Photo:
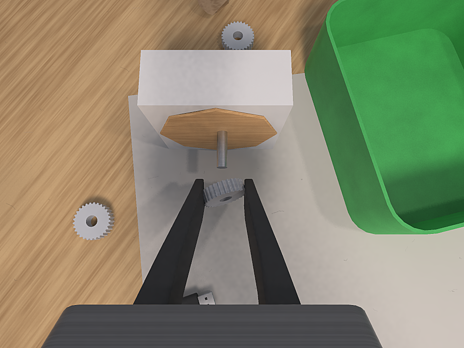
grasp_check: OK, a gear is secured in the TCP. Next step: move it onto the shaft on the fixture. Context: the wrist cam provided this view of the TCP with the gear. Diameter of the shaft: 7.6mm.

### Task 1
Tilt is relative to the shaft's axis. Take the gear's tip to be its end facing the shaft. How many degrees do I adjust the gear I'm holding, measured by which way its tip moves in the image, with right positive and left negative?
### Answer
18.0°
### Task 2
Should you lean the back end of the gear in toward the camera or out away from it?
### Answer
away
